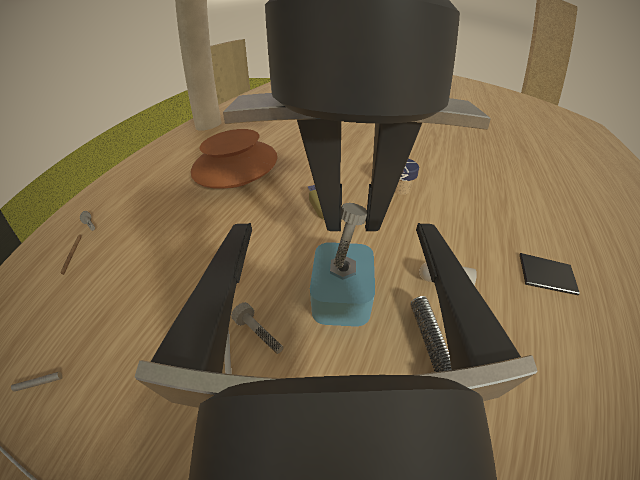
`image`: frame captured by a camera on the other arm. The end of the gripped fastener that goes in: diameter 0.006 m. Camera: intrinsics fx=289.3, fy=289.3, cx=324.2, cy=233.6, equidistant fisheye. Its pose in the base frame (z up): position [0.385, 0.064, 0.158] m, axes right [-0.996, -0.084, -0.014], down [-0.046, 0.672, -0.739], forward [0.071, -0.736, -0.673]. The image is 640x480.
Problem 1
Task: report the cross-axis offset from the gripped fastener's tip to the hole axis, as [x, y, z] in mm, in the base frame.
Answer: [-3.0, -0.1, 0.0]
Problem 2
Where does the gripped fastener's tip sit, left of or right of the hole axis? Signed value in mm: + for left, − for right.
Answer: +3
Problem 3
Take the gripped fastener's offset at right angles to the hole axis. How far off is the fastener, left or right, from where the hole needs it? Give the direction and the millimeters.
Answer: 3 mm left
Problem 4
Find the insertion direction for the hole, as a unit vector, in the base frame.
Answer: [0.00, 0.00, -1.00]
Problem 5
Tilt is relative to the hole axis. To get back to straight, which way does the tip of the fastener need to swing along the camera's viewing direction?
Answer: Away from the camera
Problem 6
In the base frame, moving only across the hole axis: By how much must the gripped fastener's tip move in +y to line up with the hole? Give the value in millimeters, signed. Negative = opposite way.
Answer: 0
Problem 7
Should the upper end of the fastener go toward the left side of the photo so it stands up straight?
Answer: Yes
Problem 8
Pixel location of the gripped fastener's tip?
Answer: (338, 264)
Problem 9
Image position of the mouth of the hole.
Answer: (343, 265)
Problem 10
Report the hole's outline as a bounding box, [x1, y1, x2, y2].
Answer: [337, 261, 349, 270]
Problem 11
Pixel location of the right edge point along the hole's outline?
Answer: (349, 266)
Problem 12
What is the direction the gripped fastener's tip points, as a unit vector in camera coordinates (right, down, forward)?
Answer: [-0.21, 0.83, 0.51]
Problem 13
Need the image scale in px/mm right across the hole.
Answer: 1.7
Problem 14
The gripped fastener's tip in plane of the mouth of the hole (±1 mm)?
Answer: Yes
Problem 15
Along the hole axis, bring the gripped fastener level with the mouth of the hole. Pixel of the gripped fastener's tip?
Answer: (338, 265)
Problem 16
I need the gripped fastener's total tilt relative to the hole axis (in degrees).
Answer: 17 deg
